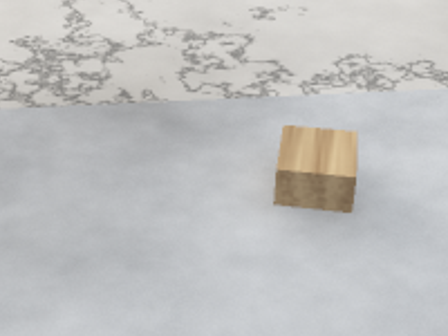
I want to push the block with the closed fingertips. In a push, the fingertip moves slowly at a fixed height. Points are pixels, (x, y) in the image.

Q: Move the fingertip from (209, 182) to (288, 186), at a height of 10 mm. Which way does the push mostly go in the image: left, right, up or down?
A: right

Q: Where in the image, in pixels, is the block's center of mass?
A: (316, 167)

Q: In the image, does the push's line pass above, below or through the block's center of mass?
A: Below it

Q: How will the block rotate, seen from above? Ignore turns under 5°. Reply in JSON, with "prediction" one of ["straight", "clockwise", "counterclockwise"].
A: {"prediction": "counterclockwise"}
